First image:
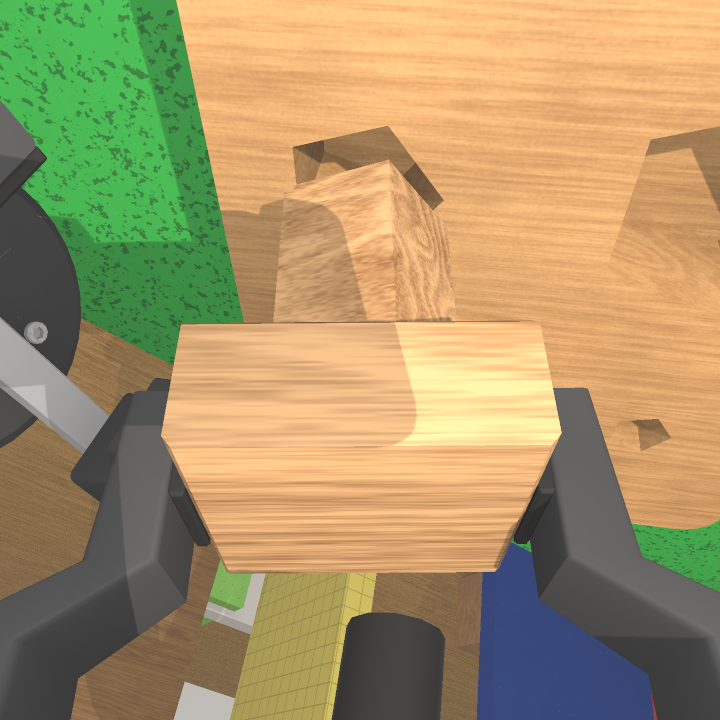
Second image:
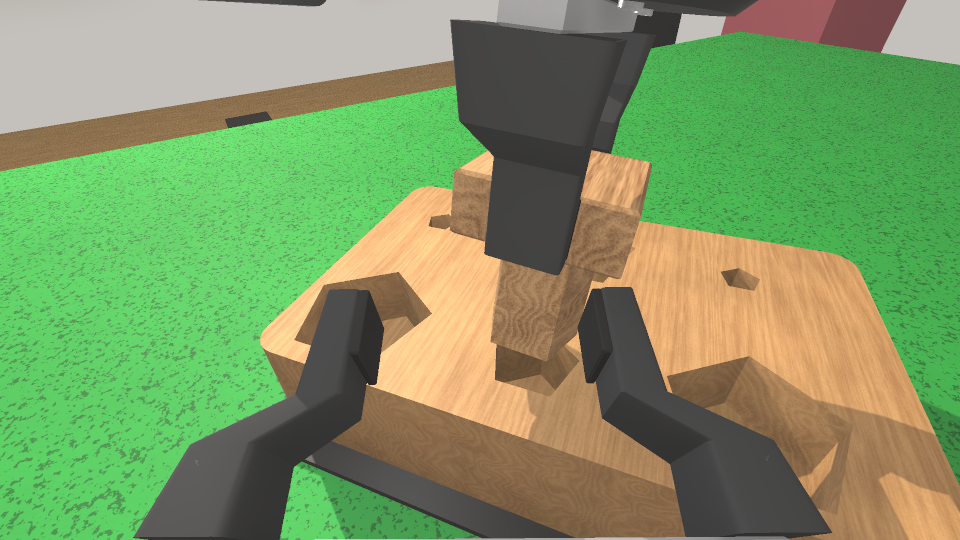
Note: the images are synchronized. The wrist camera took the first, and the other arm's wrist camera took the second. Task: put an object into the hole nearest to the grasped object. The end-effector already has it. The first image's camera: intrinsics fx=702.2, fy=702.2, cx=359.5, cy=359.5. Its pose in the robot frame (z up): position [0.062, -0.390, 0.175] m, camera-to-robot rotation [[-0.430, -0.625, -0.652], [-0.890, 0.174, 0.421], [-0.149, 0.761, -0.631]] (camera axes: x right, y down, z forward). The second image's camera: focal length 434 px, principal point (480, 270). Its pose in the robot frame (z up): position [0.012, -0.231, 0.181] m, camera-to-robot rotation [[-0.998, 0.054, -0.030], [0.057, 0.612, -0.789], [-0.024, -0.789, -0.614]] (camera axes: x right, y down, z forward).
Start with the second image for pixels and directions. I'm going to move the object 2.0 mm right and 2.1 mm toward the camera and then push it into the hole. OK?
Not yet. Swing the object's back end 6.3° left and 7.6° toward the camera, pivoting on its tip. Then make that move, and guide it straight in.
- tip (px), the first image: (359, 227)
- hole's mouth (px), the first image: (361, 193)
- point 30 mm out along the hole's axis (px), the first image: (336, 296)
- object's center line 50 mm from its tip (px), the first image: (361, 463)
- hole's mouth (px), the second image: (533, 359)
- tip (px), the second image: (529, 328)
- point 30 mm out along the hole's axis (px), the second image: (537, 297)
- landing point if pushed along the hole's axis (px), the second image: (528, 354)
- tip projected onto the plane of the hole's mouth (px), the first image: (369, 184)
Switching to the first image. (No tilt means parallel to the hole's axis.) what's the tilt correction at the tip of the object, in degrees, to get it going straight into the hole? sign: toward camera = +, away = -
-2.6°
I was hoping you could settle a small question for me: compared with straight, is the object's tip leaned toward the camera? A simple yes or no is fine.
Yes
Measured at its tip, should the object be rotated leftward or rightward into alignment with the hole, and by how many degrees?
Rightward, 9.5°
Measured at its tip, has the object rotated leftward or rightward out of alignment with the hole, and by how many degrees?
Leftward, 9.5°
